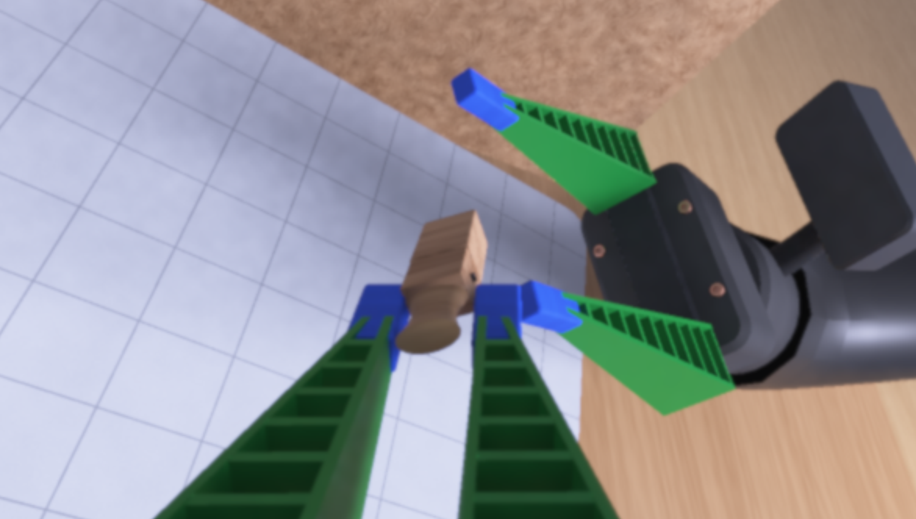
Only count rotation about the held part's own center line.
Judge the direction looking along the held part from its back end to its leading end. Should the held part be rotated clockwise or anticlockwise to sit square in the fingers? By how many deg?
17° clockwise
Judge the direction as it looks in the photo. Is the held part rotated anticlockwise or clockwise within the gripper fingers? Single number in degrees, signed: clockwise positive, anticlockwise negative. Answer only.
-17
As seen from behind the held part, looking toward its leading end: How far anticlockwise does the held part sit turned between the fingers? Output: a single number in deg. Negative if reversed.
17
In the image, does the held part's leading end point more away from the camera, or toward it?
away
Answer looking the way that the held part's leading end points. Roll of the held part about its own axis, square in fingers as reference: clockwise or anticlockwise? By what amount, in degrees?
17° anticlockwise
